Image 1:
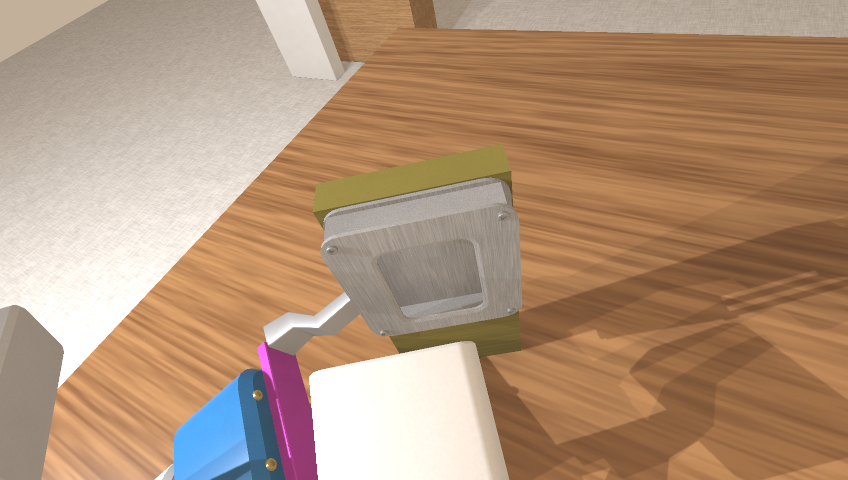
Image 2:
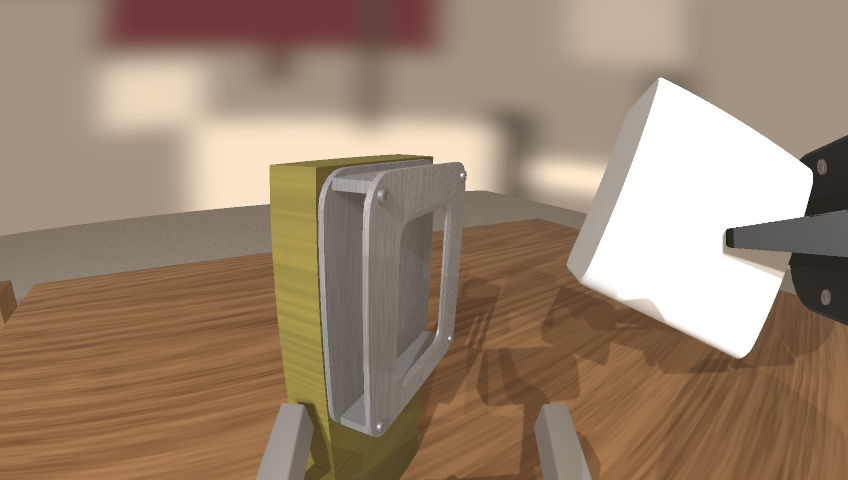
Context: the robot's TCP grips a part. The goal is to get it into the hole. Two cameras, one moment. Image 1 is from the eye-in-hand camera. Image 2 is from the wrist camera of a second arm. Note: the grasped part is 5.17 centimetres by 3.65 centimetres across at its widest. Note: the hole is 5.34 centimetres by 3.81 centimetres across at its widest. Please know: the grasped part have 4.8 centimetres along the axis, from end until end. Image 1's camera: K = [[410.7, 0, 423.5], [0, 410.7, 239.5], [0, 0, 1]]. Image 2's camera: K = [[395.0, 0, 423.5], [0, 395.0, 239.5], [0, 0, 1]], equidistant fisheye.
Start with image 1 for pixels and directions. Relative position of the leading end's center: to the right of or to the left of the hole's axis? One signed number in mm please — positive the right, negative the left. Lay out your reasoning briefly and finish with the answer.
Leading end at [395, 369], hole at [435, 285]
Gap along the axis ≈ 51.9 mm
Pushed straight in, it lands at [389, 223]
Its miss has a component of 39.4 px to the left
Scale that way ≈ 2.6 px/mm
Offset = 39.4 / 2.6 = 15.2 mm
=> -15.2

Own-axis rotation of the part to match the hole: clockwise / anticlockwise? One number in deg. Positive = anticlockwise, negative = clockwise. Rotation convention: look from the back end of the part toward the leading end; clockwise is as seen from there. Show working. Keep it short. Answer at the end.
Across its leading end, its midline runs from [328, 382] to [459, 355]
Matched to the hole, that would run from [332, 383] to [460, 354]
So it's rolled about 12° clockwise
=> 12

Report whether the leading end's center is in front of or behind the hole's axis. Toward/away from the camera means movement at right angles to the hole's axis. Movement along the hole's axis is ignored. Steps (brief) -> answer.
Image 1: leading end at [395, 369], hole at [435, 285]
Image 2: leading end at [610, 181], hole at [425, 293]
Let g be the gap along the axis, d the offset away from image 1's camera, and s the offset to the right in image 1
s ≈ -15.1 mm
In image 1 it looks 20.6 mm out along the axis: 0.84 g + 0.55 d + 0.03 s = 20.6
In image 2 it looks -36.1 mm across the axis (down is positive): 0.97 d - 0.25 s = -36.1
Solving: g = 52.0 mm, d = -41.1 mm
=> In front

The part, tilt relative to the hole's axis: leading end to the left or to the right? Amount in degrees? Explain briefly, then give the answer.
Leading end at [395, 369]
20 mm back along its center line: [409, 452]
If it were straight, that would be at [398, 451]
The difference has a component of 9.5 px to the right
At about 4.18 px/mm, that's 9.5 / 4.18 = 2.3 mm
Its back end leans asin(2.3 / 20) = 7° that way, so its leading end points to the left
=> Left, 7°

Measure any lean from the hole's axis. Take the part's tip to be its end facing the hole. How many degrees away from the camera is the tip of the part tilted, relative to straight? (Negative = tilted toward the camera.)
-16°

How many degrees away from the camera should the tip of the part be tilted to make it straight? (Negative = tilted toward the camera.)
16°
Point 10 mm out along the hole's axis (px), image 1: [437, 306]
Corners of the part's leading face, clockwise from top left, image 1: [308, 372], [474, 338], [449, 367], [341, 389]
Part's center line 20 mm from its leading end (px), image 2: [676, 214]
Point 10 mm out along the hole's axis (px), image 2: [454, 299]
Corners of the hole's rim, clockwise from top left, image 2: [403, 225], [450, 204], [440, 338], [398, 389]
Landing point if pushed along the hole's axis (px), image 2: [422, 161]
